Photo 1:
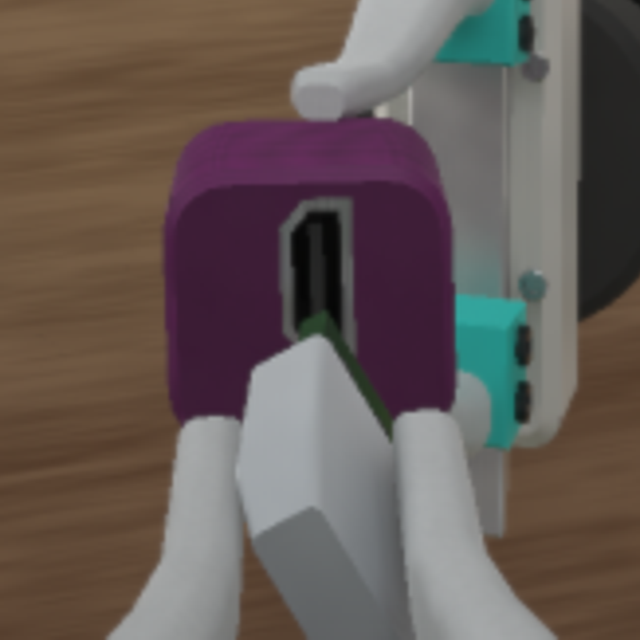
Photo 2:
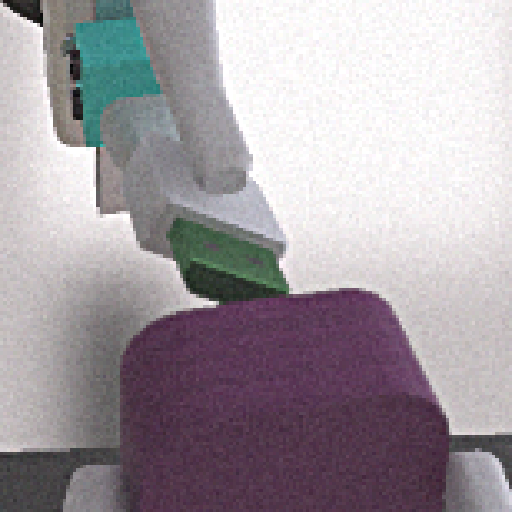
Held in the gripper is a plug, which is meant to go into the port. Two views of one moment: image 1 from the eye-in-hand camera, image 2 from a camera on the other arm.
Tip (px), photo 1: (344, 383)
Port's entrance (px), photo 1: (317, 279)
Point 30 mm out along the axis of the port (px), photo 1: (323, 443)
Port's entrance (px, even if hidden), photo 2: (290, 393)
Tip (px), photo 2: (233, 290)
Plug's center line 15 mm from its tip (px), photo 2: (205, 220)
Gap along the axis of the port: 14.5 mm
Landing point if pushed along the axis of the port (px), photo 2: (262, 381)
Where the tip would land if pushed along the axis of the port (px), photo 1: (339, 310)
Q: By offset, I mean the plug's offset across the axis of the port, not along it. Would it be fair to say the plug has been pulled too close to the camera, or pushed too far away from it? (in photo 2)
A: pulled
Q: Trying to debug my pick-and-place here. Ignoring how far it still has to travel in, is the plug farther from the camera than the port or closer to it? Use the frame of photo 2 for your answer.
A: Closer
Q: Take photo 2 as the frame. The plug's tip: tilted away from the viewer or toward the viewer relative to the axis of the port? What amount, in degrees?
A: Toward, 3°
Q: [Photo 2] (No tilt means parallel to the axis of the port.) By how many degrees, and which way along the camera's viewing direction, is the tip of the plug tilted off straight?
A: 3° toward the camera
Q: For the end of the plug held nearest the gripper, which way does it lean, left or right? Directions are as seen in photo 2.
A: left
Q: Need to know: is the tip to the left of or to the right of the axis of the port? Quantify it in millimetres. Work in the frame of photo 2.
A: Left, 2.5 mm
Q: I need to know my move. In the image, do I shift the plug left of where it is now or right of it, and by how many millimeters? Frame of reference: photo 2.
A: Right of it, 2.5 mm
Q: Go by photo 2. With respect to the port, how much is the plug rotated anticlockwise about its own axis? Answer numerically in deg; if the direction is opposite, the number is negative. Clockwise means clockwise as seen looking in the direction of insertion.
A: 29
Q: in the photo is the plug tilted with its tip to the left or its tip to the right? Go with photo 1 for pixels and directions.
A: right
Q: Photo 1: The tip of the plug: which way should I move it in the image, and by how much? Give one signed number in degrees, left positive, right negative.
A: 4°
